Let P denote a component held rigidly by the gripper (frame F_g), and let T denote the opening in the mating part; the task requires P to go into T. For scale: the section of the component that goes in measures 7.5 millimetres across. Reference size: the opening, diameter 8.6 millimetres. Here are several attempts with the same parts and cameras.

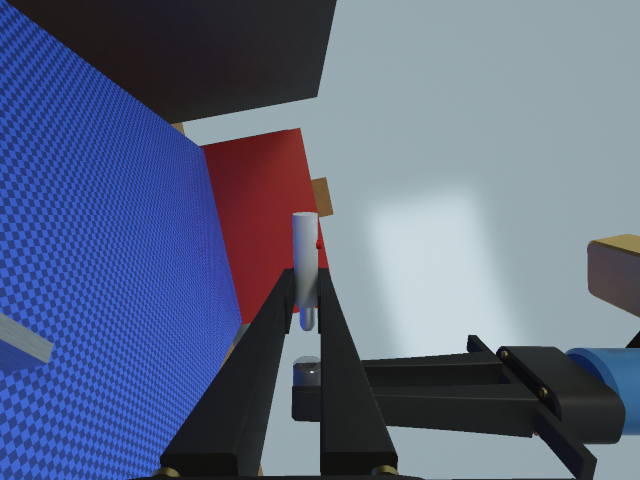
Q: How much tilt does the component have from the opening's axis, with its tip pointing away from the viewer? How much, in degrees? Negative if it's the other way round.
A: 0
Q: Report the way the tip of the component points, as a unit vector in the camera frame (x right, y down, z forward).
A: [0.01, 0.98, 0.22]

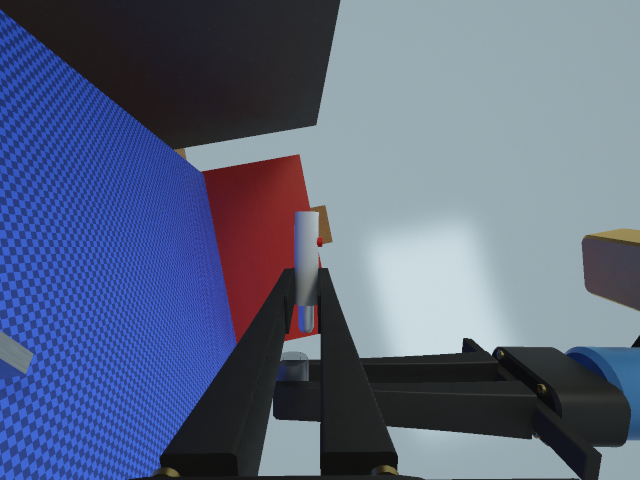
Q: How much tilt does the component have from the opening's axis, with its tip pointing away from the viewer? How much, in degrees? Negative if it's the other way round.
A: -7
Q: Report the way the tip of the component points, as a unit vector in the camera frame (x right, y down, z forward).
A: [0.00, 1.00, 0.02]

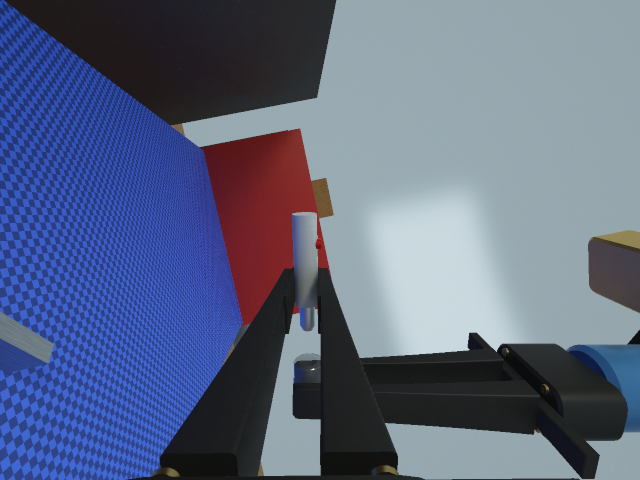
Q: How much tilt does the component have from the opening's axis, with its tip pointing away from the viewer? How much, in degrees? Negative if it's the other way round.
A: 0
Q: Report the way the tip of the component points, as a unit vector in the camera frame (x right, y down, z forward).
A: [0.02, 0.98, 0.21]

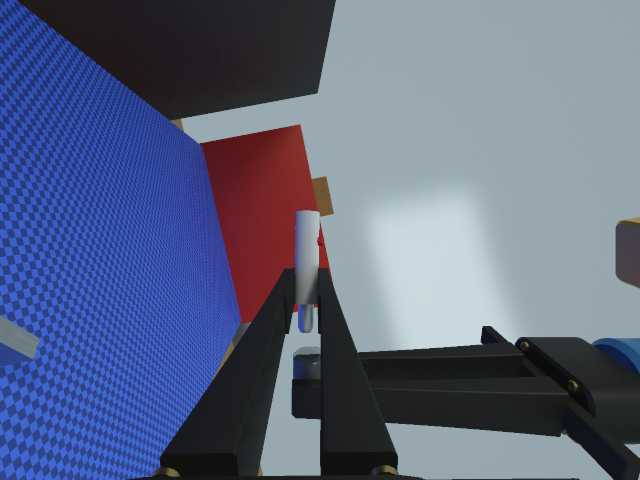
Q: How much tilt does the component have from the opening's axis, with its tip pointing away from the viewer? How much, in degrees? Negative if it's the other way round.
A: -17
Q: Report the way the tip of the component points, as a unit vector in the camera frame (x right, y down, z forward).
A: [-0.01, 1.00, -0.09]

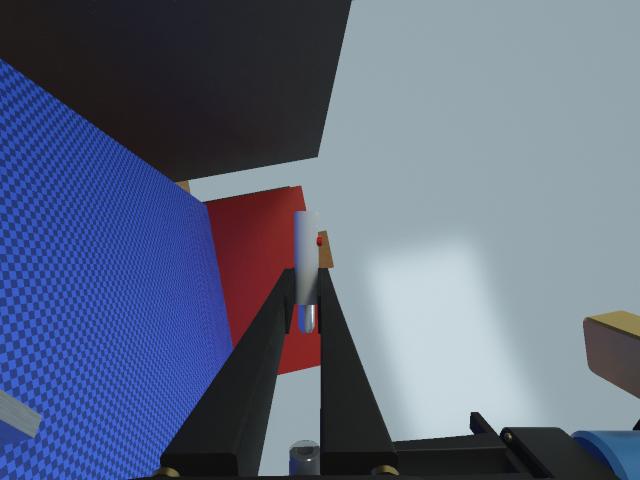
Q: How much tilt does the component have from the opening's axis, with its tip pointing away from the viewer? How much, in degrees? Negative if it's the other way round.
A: -8
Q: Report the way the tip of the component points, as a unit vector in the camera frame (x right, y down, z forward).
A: [0.00, 1.00, -0.05]

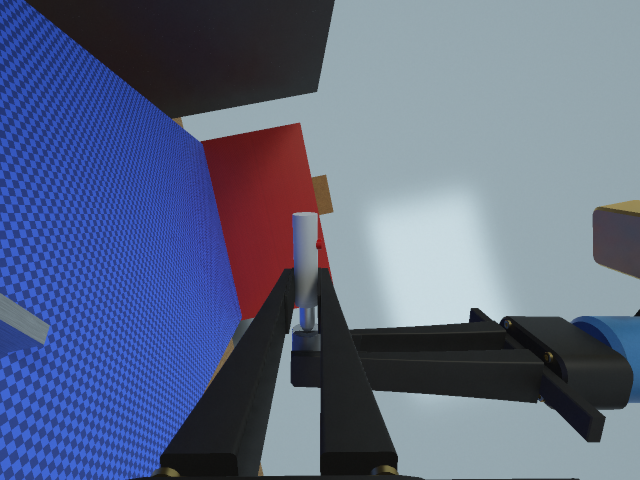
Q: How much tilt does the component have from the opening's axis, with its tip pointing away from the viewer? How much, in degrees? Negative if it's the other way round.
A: 0
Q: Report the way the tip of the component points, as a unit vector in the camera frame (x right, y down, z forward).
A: [0.01, 0.98, 0.22]

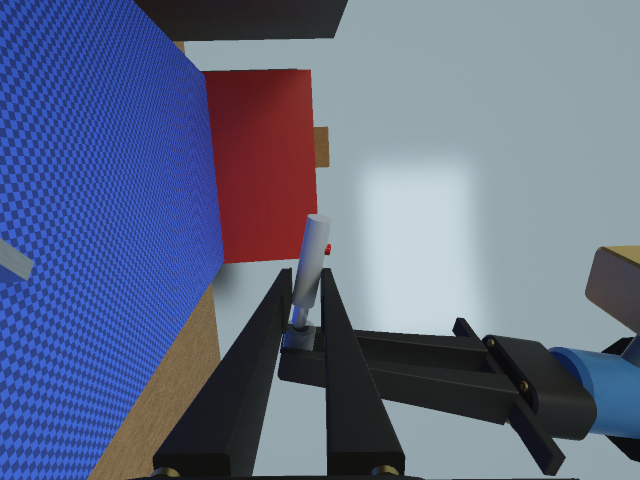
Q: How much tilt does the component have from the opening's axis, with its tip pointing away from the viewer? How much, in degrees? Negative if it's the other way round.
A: -1
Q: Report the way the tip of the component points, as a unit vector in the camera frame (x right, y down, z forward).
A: [-0.19, 0.92, 0.33]

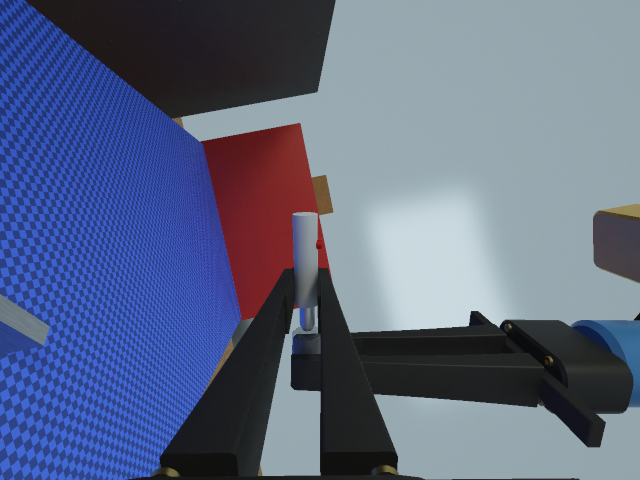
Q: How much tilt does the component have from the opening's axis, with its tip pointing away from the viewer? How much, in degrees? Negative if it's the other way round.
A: 0
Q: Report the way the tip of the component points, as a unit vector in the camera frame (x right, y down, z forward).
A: [0.01, 0.98, 0.22]
